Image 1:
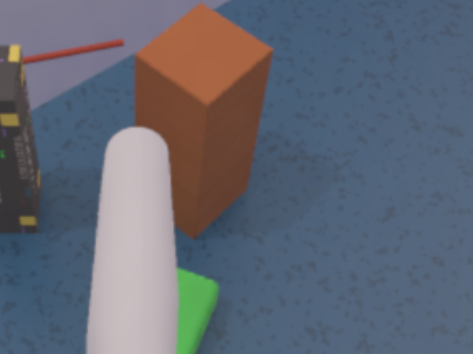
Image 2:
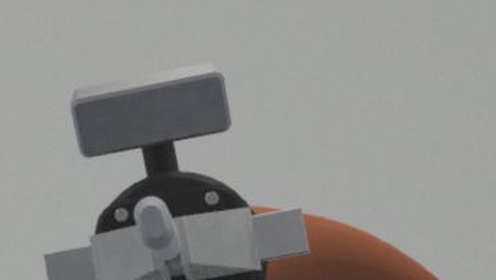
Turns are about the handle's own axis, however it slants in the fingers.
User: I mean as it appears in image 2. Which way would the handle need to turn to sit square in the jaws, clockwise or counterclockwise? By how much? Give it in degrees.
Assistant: 7.4 deg clockwise
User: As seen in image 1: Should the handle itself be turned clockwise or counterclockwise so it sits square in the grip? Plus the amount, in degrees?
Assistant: 7.4 deg counterclockwise
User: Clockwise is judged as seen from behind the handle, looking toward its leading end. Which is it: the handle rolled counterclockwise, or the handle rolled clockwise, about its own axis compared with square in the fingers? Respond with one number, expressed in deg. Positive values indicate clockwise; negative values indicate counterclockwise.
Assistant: 7.4
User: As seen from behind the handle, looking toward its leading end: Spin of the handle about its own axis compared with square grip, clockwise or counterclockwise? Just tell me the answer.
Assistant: clockwise
